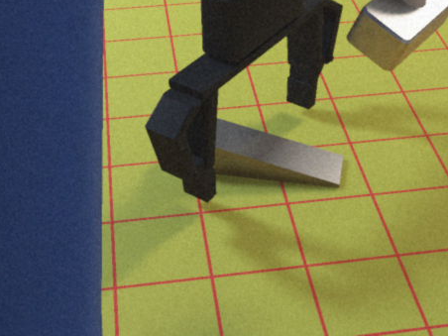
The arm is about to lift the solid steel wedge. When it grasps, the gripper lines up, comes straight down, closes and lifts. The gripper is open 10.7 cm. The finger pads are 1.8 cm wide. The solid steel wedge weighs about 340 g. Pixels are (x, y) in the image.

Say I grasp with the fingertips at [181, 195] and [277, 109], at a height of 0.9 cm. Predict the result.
It's held firmly, and lifts cleanly.
